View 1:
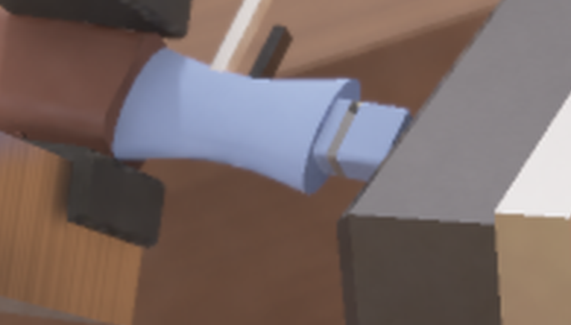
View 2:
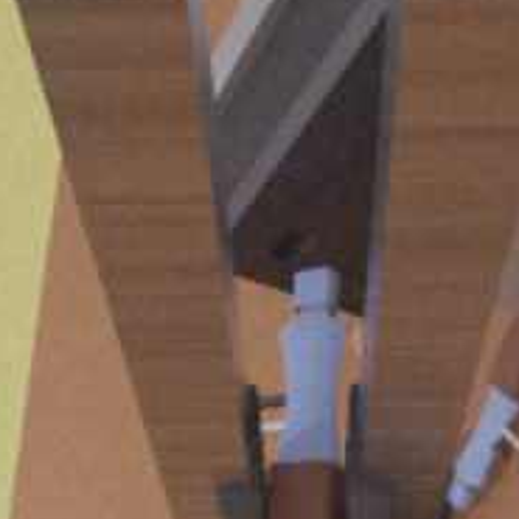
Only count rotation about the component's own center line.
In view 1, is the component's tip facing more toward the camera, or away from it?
Toward

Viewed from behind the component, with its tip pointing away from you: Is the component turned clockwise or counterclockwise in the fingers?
Counterclockwise

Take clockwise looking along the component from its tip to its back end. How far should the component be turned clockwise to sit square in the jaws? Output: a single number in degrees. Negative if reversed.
-27
